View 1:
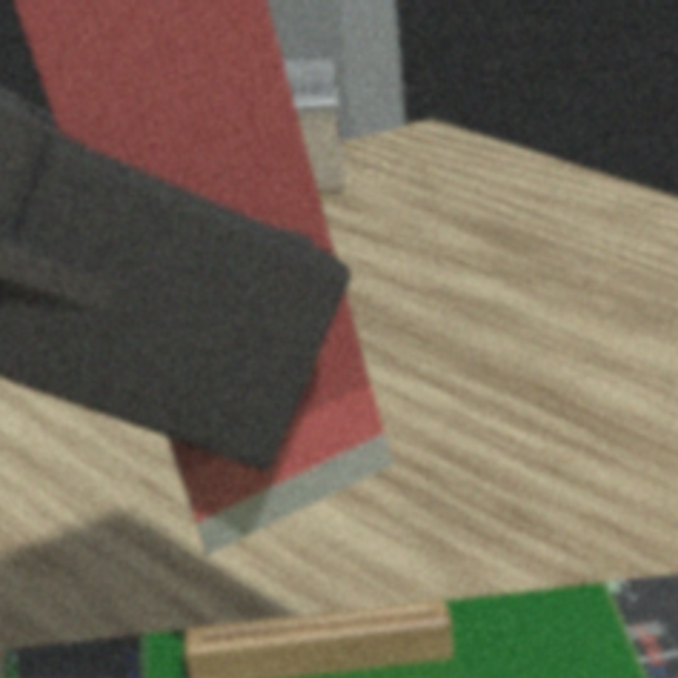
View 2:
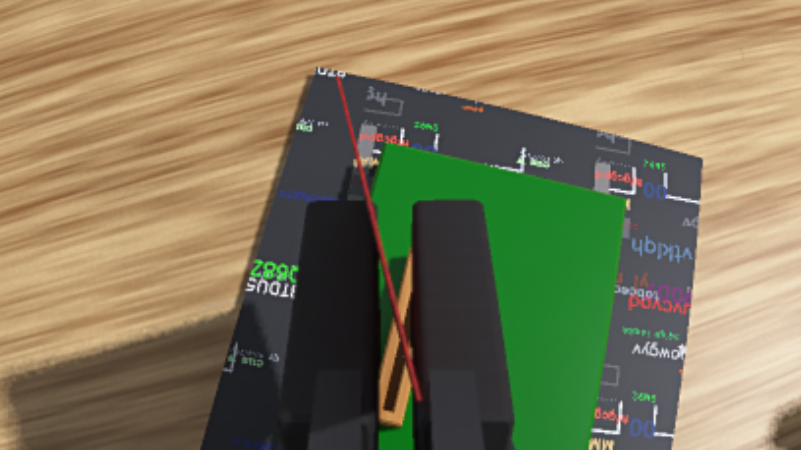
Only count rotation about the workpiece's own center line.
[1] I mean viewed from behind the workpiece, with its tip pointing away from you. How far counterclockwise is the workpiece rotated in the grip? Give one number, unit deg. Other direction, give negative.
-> +13.8
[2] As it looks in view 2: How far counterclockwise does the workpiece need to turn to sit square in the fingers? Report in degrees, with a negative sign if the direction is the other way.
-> -13.8
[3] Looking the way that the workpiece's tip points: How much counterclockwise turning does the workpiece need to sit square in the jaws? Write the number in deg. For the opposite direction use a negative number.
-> -13.8
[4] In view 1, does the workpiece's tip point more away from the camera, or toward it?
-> away
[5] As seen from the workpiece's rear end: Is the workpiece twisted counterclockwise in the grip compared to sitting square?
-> yes
